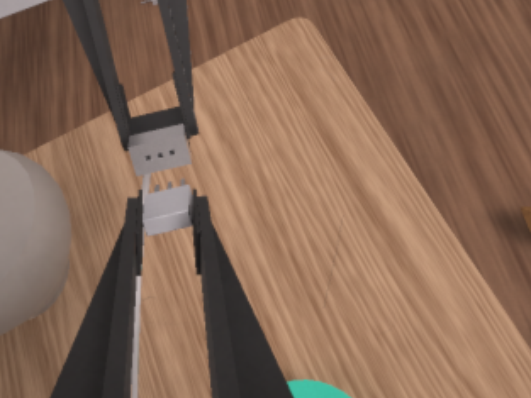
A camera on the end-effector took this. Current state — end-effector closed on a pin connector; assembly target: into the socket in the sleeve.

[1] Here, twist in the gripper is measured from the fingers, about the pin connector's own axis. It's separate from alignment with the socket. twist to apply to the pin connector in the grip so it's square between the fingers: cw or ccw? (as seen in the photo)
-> cw
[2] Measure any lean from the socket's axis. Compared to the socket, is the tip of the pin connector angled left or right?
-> Right.
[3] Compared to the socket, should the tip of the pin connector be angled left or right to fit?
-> Left.
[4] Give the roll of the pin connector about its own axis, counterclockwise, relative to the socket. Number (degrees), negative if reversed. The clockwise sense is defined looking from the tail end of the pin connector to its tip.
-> 2
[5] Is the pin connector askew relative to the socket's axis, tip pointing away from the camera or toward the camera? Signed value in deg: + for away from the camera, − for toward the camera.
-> 0
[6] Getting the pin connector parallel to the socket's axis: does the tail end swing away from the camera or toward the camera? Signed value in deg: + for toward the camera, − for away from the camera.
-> 0
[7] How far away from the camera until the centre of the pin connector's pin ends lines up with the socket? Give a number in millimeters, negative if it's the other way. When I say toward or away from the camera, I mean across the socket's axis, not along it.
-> -1
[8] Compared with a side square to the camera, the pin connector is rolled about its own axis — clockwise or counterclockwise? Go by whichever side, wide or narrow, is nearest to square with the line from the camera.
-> counterclockwise
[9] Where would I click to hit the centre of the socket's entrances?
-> [159, 155]
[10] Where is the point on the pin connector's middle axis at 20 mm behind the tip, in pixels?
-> [167, 221]
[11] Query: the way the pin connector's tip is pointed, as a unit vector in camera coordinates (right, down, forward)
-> [0.04, -0.33, 0.94]
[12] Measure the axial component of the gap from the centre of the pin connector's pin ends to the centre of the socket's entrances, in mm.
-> 16 mm
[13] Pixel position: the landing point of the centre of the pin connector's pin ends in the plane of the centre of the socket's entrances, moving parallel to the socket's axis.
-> [169, 157]
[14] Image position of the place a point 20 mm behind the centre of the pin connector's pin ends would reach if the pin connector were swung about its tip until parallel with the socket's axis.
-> [171, 221]
